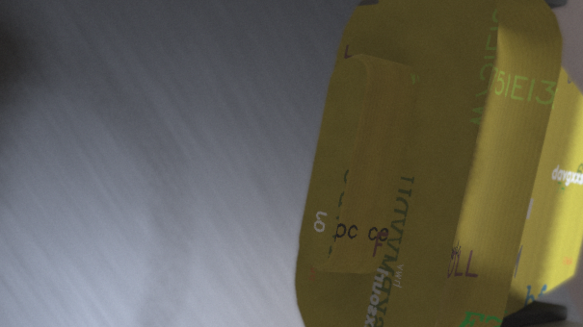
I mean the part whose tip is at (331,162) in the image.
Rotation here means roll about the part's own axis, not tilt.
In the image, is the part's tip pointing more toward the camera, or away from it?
Toward
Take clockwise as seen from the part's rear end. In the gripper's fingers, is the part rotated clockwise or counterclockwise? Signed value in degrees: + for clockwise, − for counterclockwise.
-9
